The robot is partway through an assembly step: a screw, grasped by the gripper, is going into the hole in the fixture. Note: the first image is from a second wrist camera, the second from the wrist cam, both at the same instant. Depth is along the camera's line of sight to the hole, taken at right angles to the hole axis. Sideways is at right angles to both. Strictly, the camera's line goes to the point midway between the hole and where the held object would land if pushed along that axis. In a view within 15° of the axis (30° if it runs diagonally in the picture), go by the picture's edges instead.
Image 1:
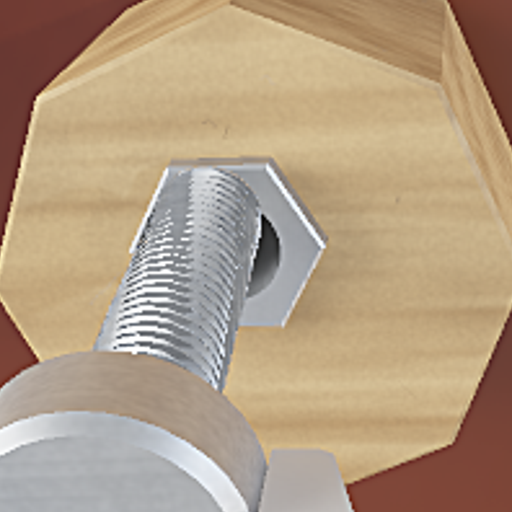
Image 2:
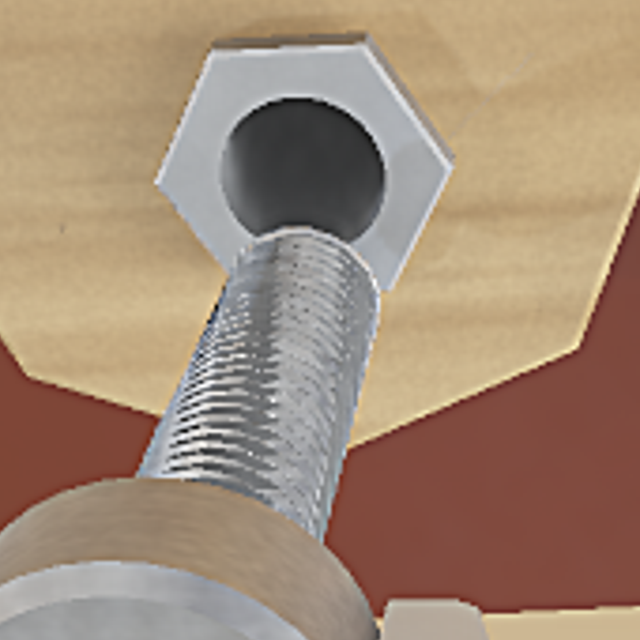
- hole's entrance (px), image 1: [226, 250]
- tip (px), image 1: [209, 215]
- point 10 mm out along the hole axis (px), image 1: [212, 283]
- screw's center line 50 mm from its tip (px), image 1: [129, 456]
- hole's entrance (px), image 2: [303, 177]
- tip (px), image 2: [304, 298]
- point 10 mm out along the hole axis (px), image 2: [290, 226]
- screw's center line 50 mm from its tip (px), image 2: [184, 634]
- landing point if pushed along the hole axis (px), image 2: [313, 261]
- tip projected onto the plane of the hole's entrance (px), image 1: [219, 193]
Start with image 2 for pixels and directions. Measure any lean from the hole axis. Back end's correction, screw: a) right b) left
a
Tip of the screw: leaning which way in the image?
Right
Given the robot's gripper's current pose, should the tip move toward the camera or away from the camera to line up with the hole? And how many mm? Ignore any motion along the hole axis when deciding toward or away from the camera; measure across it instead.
toward, 6.5 mm
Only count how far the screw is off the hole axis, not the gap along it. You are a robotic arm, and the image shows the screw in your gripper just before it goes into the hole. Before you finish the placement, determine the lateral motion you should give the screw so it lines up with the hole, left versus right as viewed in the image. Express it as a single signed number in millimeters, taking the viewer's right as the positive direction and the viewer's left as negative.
-2.3 mm
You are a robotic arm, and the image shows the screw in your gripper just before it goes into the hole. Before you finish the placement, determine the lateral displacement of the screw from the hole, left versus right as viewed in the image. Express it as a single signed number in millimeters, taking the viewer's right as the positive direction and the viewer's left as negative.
+2.3 mm
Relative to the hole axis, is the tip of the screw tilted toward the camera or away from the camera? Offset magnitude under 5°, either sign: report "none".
none
